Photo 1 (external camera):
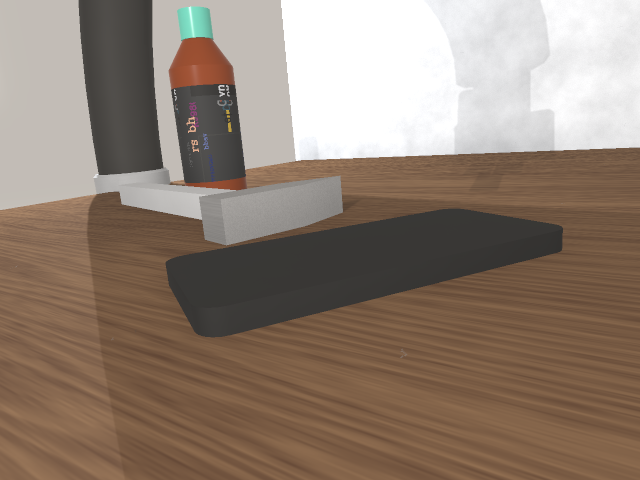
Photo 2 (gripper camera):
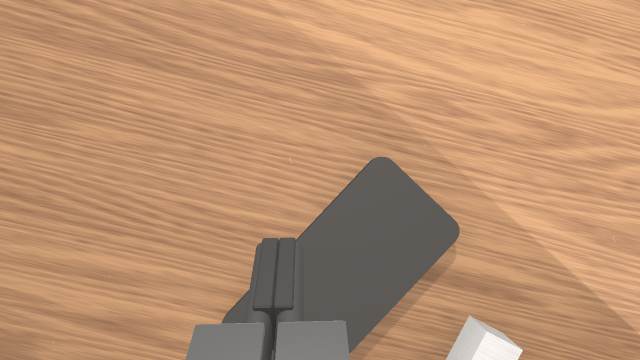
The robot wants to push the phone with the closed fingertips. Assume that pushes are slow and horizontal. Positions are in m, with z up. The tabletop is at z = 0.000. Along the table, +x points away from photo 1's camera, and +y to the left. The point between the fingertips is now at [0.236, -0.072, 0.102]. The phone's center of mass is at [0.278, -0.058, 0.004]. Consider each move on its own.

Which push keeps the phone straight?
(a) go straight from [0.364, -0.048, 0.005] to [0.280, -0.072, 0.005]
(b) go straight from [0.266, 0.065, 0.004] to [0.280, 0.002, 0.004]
(b)

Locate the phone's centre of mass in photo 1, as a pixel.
[365, 254]
